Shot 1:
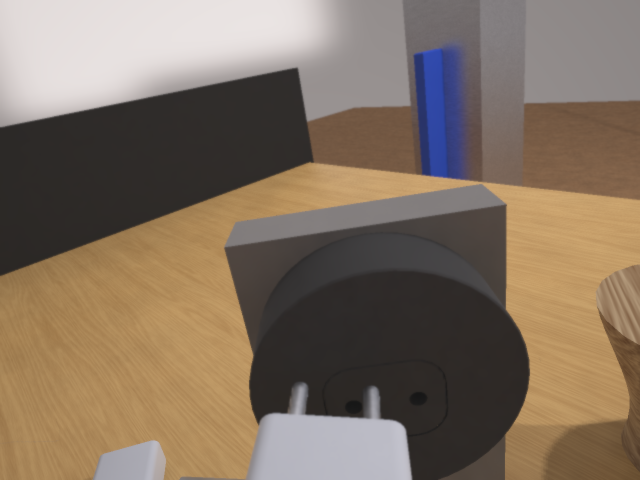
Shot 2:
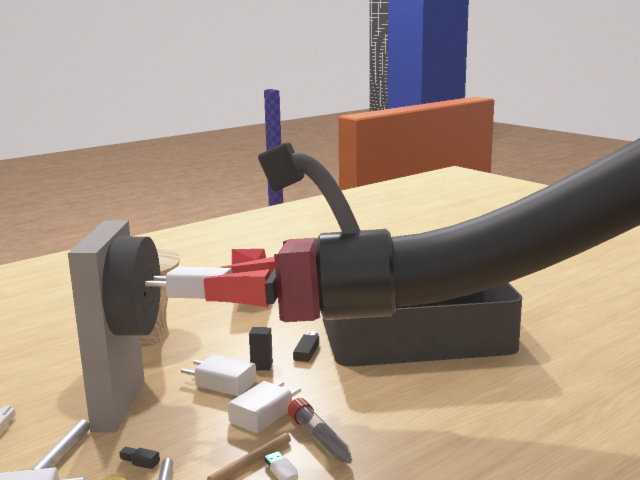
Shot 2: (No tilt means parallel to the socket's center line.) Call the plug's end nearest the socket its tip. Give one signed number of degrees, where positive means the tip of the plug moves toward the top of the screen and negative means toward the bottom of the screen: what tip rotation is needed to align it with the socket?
-2

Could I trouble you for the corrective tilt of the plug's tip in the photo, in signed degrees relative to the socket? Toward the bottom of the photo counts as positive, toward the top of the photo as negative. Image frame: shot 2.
+2°

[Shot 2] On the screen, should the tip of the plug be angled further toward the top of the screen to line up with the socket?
No

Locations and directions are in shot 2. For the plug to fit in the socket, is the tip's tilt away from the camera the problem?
Yes

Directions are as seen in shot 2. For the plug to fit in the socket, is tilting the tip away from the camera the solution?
No

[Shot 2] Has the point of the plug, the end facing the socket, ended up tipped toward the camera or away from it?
Away from it

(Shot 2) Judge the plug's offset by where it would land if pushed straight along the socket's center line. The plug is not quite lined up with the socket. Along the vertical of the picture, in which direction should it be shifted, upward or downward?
Downward

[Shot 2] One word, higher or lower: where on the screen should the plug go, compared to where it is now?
lower

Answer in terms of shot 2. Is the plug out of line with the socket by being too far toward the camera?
Yes

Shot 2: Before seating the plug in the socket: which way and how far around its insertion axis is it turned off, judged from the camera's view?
clockwise 9°

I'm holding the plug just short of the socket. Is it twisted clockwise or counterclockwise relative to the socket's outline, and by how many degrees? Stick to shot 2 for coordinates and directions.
Clockwise, 9 degrees.
